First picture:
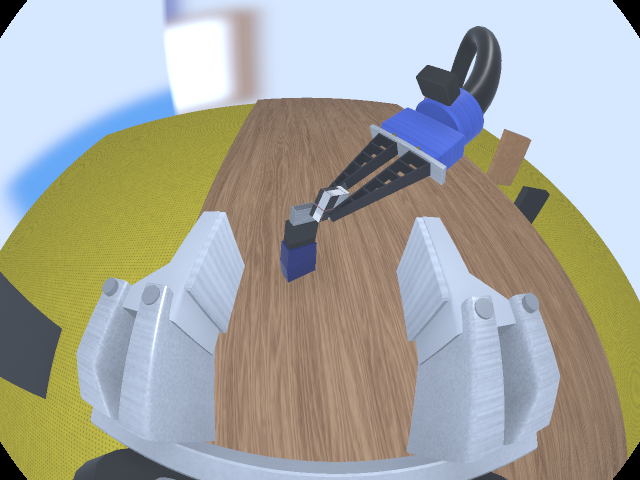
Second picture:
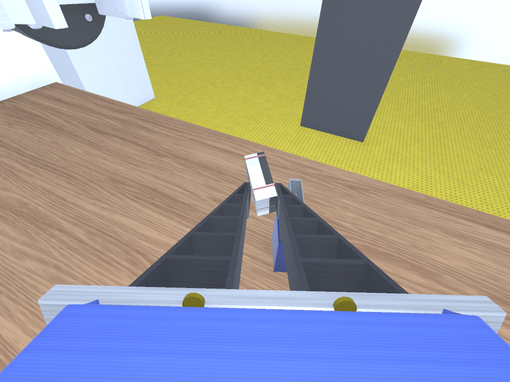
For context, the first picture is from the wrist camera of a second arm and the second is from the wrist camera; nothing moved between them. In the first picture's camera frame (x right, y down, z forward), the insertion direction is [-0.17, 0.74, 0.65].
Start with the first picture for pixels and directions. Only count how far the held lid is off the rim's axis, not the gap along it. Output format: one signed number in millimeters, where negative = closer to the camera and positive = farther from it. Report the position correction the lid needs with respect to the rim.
18.1
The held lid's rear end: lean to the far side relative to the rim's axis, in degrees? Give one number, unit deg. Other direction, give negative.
+5
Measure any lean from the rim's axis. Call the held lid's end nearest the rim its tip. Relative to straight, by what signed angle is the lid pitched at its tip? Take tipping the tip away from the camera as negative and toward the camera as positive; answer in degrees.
+5°
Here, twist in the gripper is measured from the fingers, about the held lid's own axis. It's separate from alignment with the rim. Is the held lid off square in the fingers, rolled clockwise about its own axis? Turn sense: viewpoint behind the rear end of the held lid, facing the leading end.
No
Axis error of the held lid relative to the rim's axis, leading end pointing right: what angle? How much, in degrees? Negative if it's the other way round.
-12
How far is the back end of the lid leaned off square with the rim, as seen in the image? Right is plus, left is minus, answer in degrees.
12°
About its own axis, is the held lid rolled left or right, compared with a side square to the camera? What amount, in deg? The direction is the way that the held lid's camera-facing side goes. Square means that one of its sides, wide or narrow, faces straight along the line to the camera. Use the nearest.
28 degrees left
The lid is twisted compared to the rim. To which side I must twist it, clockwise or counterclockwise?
Clockwise
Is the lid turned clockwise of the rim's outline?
No.
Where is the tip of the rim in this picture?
(304, 206)
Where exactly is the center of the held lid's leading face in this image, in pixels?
(323, 215)
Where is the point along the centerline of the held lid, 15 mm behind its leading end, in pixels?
(329, 202)
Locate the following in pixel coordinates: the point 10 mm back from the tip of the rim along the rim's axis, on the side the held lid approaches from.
(306, 198)
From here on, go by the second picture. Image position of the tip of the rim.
(296, 193)
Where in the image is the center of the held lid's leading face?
(261, 193)
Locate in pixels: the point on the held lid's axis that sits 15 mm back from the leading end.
(260, 184)
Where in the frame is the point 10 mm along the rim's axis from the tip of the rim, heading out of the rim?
(299, 185)
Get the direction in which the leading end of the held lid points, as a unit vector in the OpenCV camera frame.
[0.04, 0.40, 0.91]
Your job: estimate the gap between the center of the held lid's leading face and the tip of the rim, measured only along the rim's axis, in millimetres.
5.6
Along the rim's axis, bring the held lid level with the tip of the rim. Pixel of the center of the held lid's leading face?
(260, 198)
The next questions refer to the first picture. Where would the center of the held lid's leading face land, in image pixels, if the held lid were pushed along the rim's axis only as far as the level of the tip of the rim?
(322, 220)
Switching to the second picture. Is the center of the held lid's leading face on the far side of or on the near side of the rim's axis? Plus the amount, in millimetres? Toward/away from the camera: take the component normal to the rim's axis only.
10.3 mm to the near side
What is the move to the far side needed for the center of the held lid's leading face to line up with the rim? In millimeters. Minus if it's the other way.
+10.3
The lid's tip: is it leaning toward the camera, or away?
away
